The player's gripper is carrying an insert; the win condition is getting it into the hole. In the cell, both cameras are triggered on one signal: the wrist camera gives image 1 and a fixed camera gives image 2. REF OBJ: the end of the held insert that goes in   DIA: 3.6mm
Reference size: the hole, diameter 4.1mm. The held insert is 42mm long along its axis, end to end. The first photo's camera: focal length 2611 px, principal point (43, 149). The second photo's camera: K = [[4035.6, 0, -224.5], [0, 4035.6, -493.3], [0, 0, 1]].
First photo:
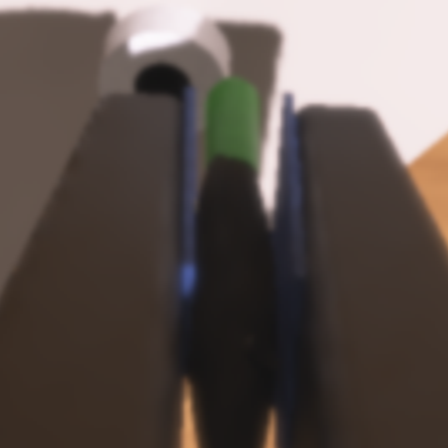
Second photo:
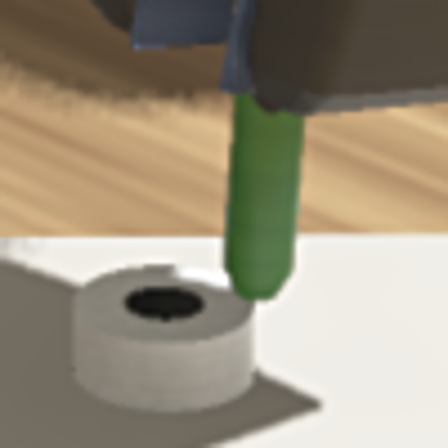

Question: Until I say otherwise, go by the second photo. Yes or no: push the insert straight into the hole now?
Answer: No. Tilt the insert's rear end 3° left, pivoting on its tip. Shift the insert 4.5 mm left and 2.5 mm away from the camera. Then guide it straight in.
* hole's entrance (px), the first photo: (162, 86)
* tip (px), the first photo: (232, 89)
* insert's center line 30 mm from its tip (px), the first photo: (231, 361)
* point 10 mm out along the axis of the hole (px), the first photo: (151, 171)
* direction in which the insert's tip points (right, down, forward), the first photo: [0.06, -0.55, 0.83]
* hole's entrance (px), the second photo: (164, 303)
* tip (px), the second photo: (255, 292)
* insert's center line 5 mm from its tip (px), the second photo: (262, 197)
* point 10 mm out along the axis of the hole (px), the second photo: (164, 115)
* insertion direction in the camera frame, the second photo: [0.02, 0.97, 0.25]
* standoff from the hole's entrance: 1.9 mm
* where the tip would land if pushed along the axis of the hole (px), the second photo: (255, 328)
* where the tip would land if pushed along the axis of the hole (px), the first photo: (234, 74)
